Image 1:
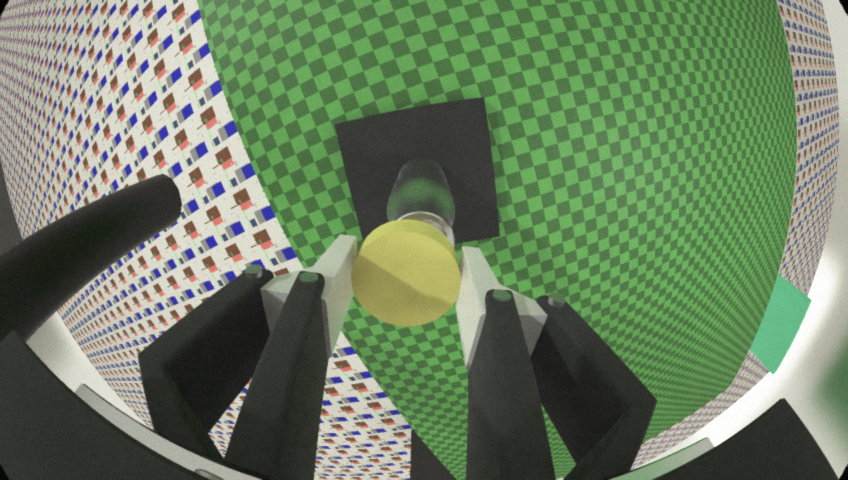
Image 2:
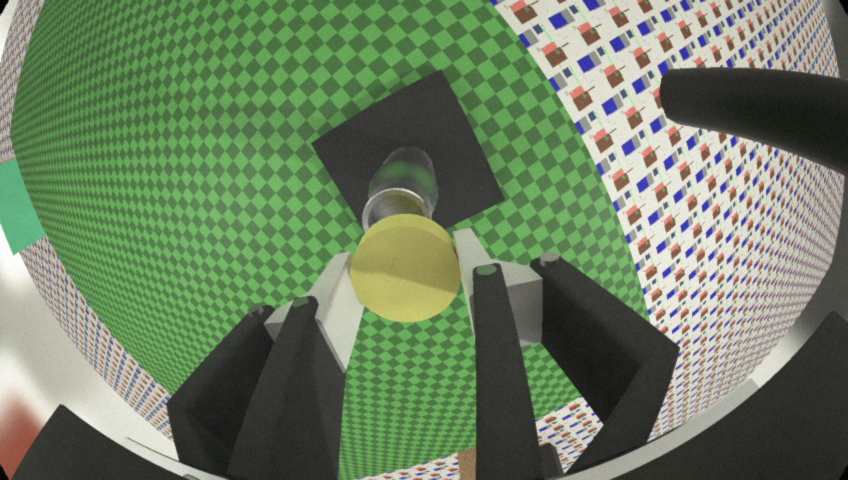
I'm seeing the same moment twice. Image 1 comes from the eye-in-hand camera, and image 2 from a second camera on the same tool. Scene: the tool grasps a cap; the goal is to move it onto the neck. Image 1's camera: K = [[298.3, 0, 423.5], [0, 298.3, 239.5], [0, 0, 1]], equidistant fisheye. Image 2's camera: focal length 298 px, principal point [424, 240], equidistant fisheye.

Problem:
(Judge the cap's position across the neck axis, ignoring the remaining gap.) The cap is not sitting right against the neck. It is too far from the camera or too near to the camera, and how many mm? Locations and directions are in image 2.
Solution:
Too far from the camera, by 2.4 mm.

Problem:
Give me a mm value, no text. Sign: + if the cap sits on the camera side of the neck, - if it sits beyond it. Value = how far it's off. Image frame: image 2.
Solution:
-2.4

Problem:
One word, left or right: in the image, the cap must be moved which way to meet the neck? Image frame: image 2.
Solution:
left
